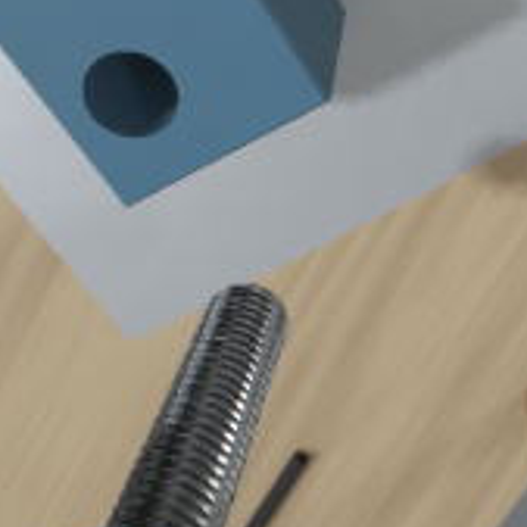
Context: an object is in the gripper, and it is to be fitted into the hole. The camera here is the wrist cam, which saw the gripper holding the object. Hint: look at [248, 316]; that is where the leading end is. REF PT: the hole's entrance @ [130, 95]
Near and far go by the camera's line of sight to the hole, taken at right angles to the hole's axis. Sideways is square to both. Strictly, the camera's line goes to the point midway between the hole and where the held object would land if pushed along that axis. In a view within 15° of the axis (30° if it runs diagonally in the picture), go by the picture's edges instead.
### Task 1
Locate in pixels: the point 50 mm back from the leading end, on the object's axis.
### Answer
[176, 501]
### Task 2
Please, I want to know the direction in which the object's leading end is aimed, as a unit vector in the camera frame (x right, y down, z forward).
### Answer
[-0.01, -0.39, 0.92]
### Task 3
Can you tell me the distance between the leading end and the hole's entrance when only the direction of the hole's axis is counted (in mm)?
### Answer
11 mm
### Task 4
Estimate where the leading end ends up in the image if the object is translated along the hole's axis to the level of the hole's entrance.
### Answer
[256, 285]
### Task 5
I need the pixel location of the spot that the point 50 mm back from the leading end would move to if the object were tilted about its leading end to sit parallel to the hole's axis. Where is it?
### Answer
[202, 508]
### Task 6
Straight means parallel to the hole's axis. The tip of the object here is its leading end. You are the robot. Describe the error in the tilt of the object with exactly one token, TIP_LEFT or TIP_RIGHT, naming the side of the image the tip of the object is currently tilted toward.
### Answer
TIP_RIGHT
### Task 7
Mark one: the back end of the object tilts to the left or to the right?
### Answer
left
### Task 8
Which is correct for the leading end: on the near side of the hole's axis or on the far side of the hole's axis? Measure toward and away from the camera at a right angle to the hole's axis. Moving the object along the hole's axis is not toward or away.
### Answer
Far side
